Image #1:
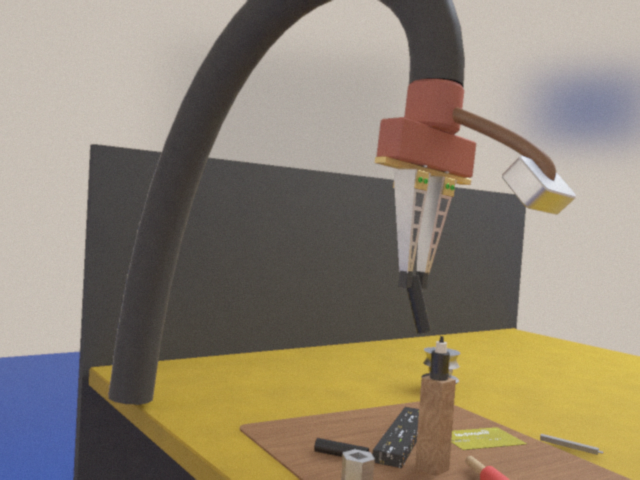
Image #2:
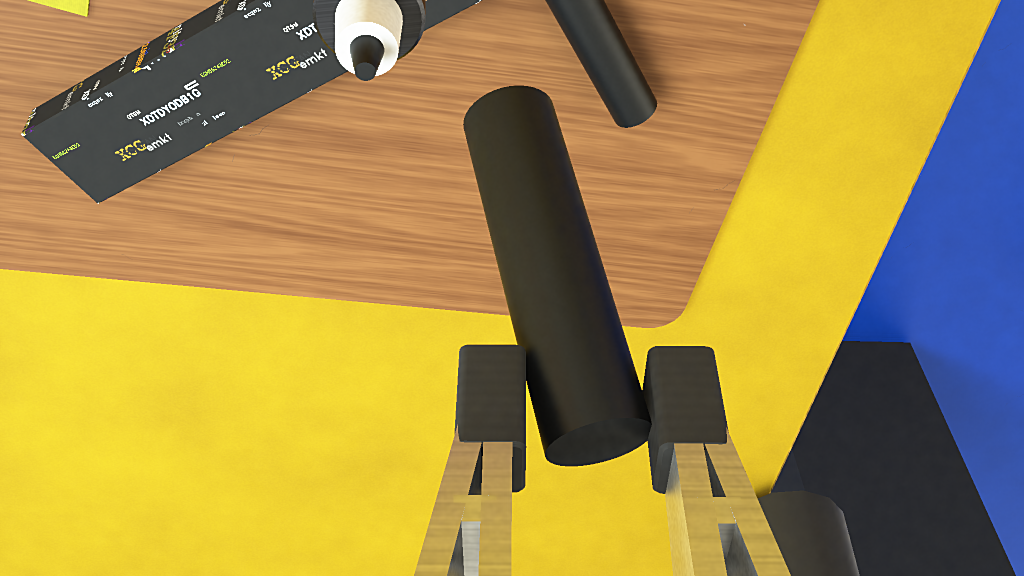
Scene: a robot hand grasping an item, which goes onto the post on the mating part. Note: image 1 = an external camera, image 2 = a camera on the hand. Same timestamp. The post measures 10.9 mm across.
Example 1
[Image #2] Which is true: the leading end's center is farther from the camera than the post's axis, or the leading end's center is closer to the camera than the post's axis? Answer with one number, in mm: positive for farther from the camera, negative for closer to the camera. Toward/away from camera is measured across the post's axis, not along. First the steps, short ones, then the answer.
Image #2: leading end at (508, 116), post at (365, 71)
Image #1: leading end at (424, 331), post at (441, 336)
Let g be the gap along the axis, d the offset away from image #2's camera, and s the offset to the right in image #2
s ≈ 21.6 mm
In image #2 it looks 4.5 mm out along the axis: 0.54 g + 0.83 d - 0.1 s = 4.5
In image #1 it looks 2.4 mm out along the axis: 0.98 g + 0.11 d - 0.14 s = 2.4
Solving: g = 5.0 mm, d = 4.8 mm
Final answer: +4.8
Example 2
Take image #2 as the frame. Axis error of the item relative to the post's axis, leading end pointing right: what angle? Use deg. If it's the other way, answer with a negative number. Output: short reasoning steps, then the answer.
Leading end at (508, 116)
50 mm back along its center line: (590, 409)
If it were straight, that would be at (532, 361)
The difference has a component of 66.0 px right
At about 8.04 px/mm, that's 66.0 / 8.04 = 8.2 mm
Its rear end leans asin(8.2 / 50) = 9° that way, so its leading end points left
Final answer: -9
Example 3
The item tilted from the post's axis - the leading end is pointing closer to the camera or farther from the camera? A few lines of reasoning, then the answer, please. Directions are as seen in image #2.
Leading end at (508, 116)
50 mm back along its center line: (590, 409)
If it were straight, that would be at (532, 361)
The difference has a component of 63.5 px farther from the camera
At about 5.28 px/mm, that's 63.5 / 5.28 = 12.0 mm
Its rear end leans asin(12.0 / 50) = 14° that way, so its leading end points closer to the camera
Final answer: closer
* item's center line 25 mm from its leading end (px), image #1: (418, 306)
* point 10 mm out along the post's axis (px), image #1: (442, 326)
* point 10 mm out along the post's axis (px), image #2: (362, 109)
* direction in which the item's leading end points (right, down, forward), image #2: [-0.21, -0.84, 0.50]
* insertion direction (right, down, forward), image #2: [-0.06, -0.70, 0.71]
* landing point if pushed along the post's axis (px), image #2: (506, 98)
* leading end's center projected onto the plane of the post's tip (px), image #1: (423, 336)
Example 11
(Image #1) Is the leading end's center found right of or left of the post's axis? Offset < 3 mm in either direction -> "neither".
left
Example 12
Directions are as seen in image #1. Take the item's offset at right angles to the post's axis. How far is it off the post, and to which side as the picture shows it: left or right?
17.3 mm to the left
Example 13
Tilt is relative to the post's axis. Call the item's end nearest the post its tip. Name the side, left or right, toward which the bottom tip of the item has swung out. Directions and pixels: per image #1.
right
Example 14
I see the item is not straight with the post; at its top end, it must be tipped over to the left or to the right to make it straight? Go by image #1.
It must be tipped to the right.
